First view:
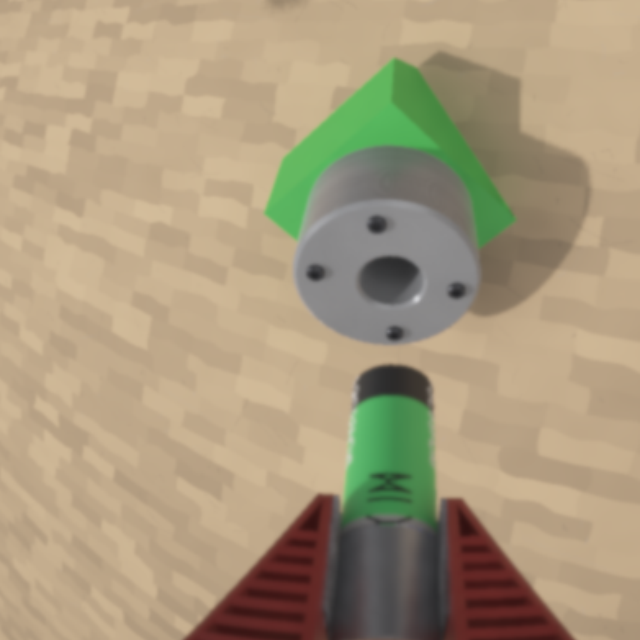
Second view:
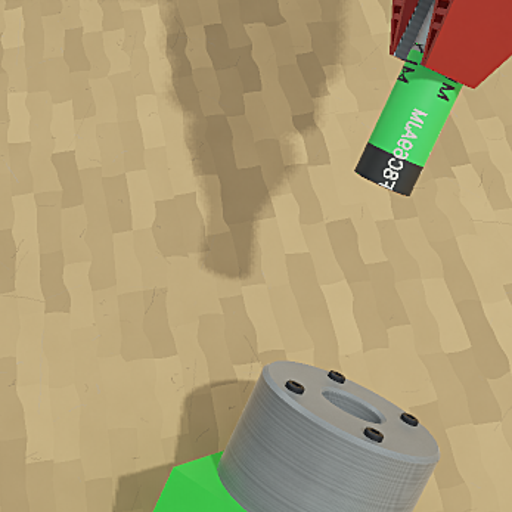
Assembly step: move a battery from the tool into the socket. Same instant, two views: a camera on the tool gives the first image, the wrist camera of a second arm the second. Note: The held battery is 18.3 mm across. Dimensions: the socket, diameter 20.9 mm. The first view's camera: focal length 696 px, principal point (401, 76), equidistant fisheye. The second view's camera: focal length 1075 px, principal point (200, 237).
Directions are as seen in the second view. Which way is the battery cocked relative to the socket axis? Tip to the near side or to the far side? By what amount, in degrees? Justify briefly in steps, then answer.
If it were straight, the battery would be seen about 86° from end-on
It's seen about 86° from end-on
Its tail end leans 86 - 86 = 0°
Answer: 0 deg
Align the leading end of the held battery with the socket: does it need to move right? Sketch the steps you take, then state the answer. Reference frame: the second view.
Tip at (381, 184), socket at (353, 404)
Gap along the axis ≈ 67.7 mm
Pushed straight in, it lands at (287, 380)
Its miss has a component of 69.0 px left
Scale that way ≈ 3.22 px/mm
Offset = 69.0 / 3.22 = 21.4 mm
Answer: Yes
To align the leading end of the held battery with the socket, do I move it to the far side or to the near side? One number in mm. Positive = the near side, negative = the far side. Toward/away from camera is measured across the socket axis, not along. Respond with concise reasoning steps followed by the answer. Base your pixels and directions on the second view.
The second view: tip at (381, 184), socket at (353, 404)
The first view: tip at (393, 389), socket at (391, 283)
Let g be the gap along the axis, d the offset away from the second view's camera, and s the offset to the right in the second view
s ≈ -21.4 mm
In the second view it looks 62.8 mm out along the axis: 0.97 g + 0.26 d + 0.01 s = 62.8
In the first view it looks 1.5 mm across the axis (right is positive): 0.89 d - 0.46 s = 1.5
Solving: g = 67.5 mm, d = -9.4 mm
Answer: -9.4
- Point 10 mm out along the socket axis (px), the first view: (390, 303)
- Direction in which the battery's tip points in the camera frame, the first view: [0.01, -0.38, 0.93]
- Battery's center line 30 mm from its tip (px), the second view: (424, 92)
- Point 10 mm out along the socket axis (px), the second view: (366, 377)
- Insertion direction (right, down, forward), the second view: [-0.40, 0.90, 0.18]
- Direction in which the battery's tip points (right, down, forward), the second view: [-0.40, 0.90, 0.18]
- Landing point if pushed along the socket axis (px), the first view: (398, 224)
